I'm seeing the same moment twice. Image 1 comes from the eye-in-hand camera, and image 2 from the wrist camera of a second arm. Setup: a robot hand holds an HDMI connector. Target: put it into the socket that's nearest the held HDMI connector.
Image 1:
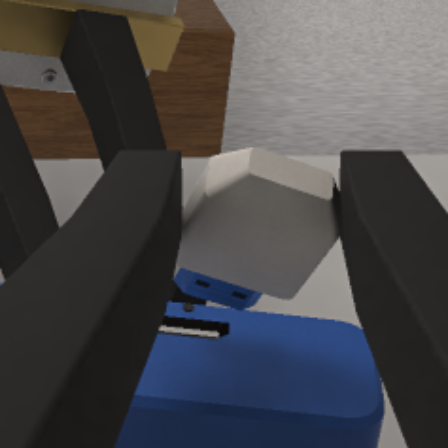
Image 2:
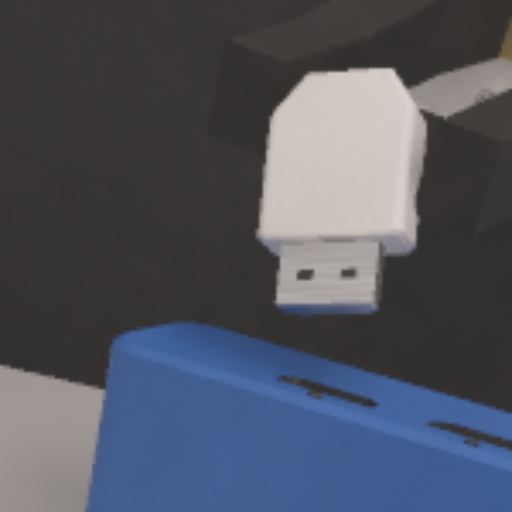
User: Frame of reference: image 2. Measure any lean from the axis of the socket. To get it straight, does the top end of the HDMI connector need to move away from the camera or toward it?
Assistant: Toward
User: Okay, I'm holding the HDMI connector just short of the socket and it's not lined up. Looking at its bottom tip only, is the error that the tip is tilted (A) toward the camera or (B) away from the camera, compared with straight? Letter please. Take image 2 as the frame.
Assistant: A
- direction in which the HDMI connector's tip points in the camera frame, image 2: [-0.11, 0.99, -0.09]
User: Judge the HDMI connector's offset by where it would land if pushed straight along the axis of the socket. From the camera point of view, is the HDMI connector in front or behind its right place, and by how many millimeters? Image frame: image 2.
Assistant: Behind, 4.5 mm
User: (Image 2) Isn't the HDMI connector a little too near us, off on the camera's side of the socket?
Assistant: No
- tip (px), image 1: [214, 291]
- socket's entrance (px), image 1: [185, 327]
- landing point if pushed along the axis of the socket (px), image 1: [207, 341]
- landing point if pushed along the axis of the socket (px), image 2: [313, 380]
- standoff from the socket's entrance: 9.9 mm
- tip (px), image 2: [328, 310]
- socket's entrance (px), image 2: [329, 390]
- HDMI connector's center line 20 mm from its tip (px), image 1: [258, 223]
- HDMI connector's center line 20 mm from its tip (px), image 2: [343, 169]
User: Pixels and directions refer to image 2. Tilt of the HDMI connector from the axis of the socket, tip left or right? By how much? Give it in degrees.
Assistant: 6 deg right
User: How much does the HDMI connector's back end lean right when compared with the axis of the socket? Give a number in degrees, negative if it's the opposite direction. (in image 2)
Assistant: -6
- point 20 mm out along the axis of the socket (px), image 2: [362, 243]
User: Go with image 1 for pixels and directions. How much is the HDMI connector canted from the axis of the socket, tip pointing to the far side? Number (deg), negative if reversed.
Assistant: 24
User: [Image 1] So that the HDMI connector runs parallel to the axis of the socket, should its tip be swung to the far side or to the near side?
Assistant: near side
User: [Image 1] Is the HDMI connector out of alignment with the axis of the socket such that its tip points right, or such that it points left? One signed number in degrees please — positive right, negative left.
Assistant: -15
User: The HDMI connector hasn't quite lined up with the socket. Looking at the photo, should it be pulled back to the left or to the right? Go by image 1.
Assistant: It should be pulled back to the left.
